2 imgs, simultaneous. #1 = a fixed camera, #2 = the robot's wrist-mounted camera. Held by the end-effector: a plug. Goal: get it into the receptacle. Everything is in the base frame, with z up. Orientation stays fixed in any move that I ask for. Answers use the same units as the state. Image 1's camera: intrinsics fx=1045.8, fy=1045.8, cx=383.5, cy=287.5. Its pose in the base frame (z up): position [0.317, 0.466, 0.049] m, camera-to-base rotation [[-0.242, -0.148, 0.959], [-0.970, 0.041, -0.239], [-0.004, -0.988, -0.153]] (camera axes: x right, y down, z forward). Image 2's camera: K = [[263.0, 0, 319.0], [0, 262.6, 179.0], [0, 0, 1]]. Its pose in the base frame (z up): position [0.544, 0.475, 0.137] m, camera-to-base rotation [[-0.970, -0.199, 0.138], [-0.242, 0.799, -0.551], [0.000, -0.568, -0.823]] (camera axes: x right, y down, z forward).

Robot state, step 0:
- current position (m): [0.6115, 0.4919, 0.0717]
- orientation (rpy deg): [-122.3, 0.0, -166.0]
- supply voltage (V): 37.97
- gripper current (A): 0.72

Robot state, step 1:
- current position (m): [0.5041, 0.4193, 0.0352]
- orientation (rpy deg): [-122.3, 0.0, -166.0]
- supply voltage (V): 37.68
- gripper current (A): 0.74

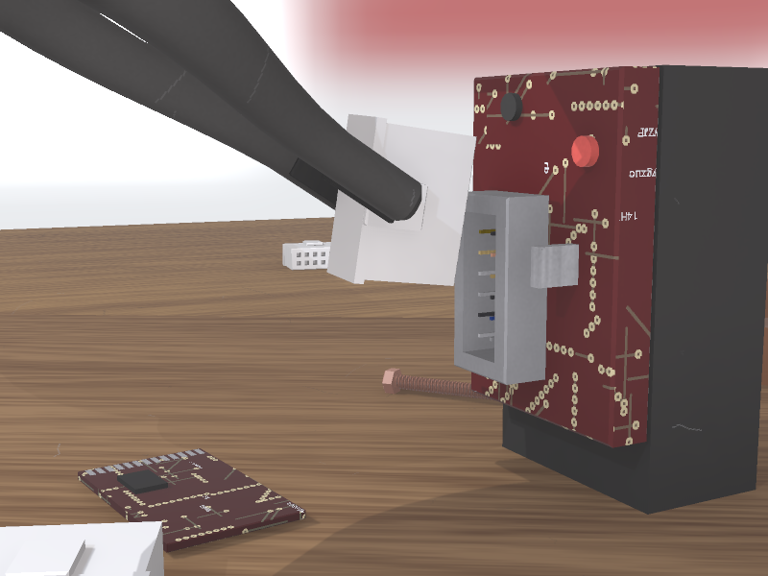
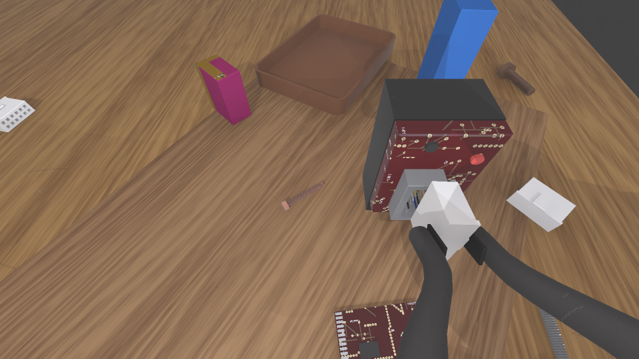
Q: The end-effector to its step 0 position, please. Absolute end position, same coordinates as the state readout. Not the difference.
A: [0.6115, 0.4919, 0.0717]

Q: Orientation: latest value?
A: [-122.3, 0.0, -166.0]

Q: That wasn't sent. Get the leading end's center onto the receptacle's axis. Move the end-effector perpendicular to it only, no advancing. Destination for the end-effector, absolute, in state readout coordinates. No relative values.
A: [0.5047, 0.4195, 0.0196]
